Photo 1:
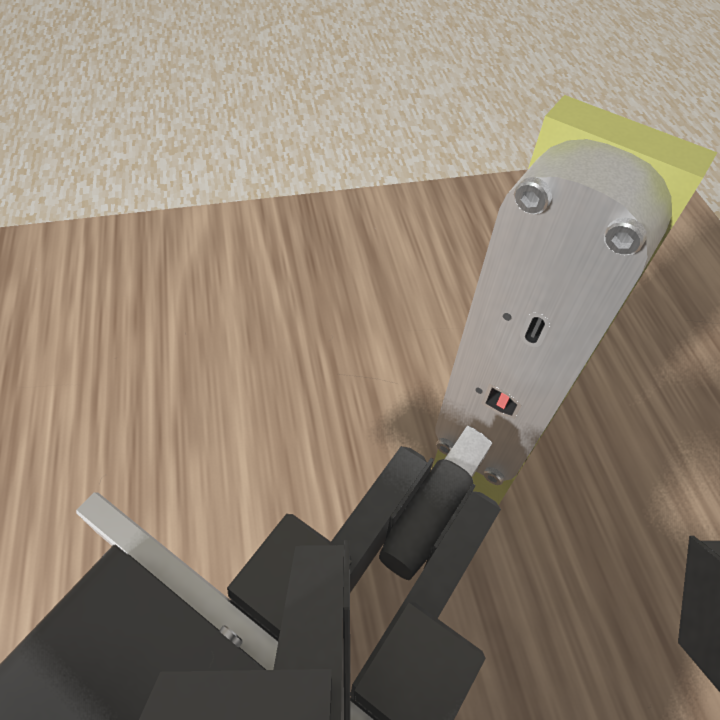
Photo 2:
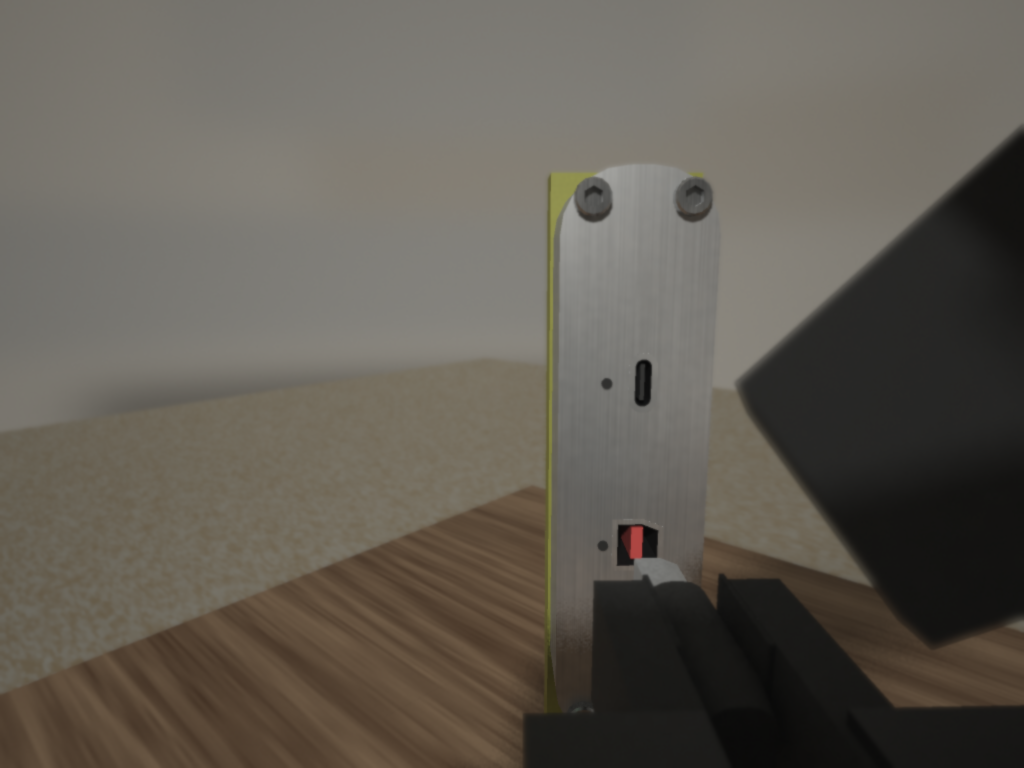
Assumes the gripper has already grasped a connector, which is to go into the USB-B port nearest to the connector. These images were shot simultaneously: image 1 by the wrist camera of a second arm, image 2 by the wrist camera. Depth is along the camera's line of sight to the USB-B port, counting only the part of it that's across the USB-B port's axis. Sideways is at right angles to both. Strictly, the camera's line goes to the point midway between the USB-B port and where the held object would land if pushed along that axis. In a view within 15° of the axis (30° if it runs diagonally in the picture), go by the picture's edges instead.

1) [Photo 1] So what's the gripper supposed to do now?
It's lined up and straight, so push it straight in.
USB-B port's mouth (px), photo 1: [501, 402]
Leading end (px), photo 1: [477, 439]
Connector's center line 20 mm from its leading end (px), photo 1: [437, 500]
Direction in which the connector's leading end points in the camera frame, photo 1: [0.57, -0.66, 0.48]
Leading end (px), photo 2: [654, 579]
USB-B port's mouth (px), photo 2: [637, 544]
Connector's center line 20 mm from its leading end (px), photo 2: [689, 649]
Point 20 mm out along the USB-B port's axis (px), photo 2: [664, 599]
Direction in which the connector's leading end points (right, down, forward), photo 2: [-0.02, -0.18, 0.98]
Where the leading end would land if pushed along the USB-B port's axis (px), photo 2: [637, 544]
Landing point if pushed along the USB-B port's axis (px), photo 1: [501, 402]
